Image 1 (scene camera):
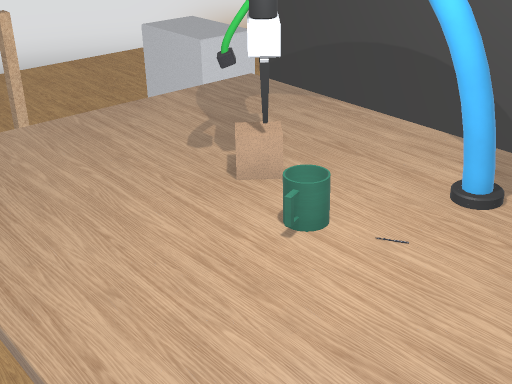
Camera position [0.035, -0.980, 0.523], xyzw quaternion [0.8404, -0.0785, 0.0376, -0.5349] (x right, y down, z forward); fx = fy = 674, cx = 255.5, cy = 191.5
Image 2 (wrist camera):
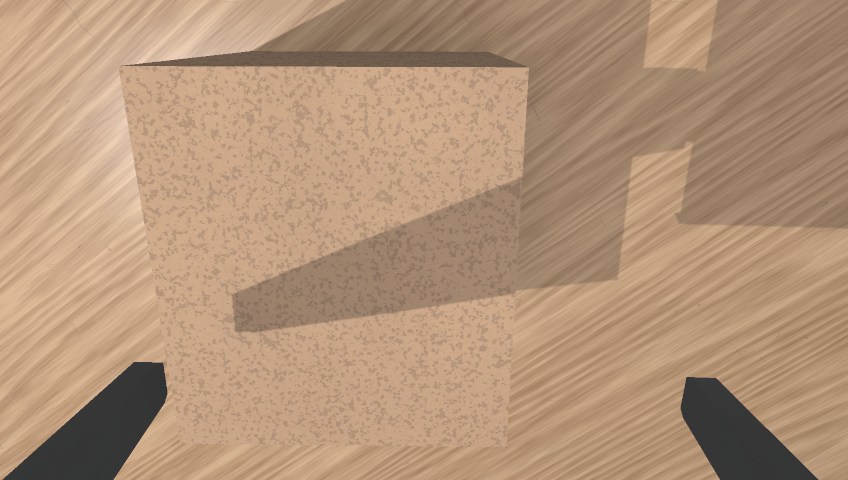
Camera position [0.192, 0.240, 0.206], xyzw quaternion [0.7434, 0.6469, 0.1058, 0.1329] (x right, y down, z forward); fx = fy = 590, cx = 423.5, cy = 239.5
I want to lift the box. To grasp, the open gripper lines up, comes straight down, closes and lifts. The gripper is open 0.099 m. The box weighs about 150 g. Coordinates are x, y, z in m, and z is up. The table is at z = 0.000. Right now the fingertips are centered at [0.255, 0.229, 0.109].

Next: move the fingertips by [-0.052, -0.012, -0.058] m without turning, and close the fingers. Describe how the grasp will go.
It's held firmly, and lifts cleanly.

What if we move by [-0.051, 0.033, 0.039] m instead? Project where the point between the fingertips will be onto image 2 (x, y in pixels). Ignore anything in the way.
[683, 123]

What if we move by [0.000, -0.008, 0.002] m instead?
[383, 395]

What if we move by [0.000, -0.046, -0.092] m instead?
[293, 249]

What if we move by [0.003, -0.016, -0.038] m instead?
[364, 318]

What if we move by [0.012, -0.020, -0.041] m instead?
[357, 342]

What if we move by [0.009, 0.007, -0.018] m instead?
[461, 371]

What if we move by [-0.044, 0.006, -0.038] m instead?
[424, 124]

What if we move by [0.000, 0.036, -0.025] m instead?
[584, 305]
